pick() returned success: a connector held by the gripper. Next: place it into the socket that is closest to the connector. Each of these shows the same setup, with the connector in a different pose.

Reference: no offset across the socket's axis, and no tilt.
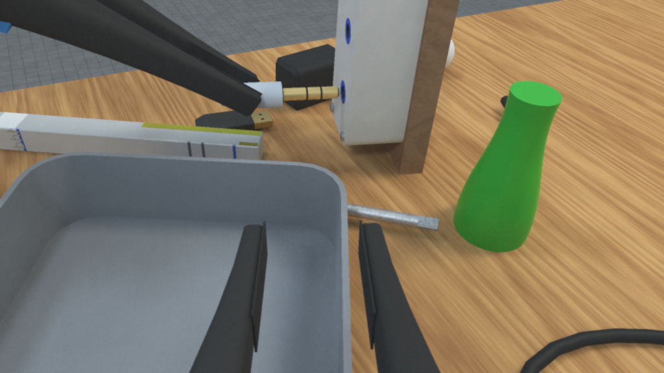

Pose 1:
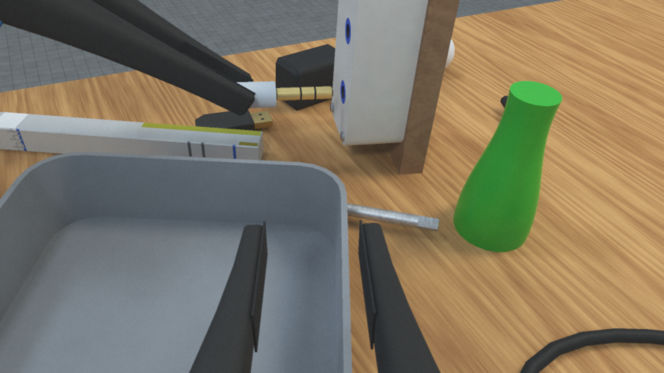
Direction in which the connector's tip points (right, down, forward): [0.98, -0.07, 0.18]
